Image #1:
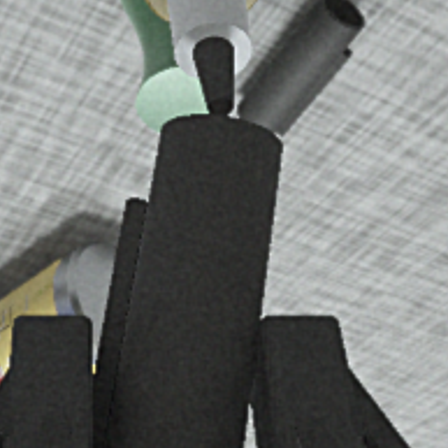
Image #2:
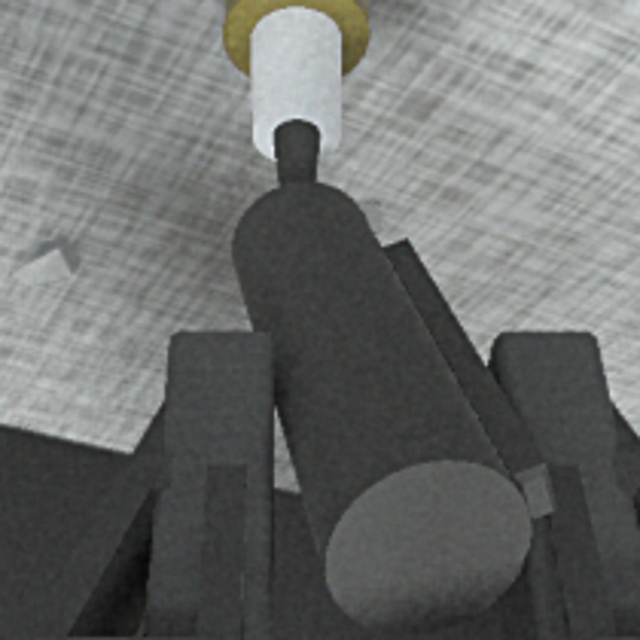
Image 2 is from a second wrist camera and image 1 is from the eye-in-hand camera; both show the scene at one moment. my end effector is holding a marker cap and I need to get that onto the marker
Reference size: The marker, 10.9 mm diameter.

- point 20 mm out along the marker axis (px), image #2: (298, 377)

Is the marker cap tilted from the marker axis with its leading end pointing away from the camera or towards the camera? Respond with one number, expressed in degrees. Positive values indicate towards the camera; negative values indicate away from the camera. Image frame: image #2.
-25
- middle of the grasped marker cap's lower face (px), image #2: (300, 244)
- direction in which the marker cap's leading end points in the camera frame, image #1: [0.19, -0.93, 0.33]

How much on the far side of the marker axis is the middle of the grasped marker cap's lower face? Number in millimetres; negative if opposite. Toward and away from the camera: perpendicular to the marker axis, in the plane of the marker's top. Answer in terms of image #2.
-0.1

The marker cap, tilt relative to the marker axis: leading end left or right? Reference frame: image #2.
left

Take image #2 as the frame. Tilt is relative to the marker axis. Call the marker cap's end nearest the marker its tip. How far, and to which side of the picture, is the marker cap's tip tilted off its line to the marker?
11° to the left
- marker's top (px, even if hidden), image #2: (297, 207)
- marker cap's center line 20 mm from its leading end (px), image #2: (345, 351)
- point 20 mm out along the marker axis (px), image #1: (238, 241)
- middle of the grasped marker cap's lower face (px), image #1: (221, 136)
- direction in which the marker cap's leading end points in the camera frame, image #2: [-0.19, -0.34, 0.92]
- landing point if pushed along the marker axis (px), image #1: (218, 108)
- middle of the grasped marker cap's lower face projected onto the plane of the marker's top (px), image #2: (300, 207)
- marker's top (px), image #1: (220, 107)
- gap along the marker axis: 4.8 mm
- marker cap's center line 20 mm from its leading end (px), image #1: (195, 307)

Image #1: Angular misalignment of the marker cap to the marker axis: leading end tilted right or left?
right

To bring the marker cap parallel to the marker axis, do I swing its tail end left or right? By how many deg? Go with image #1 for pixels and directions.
15° right
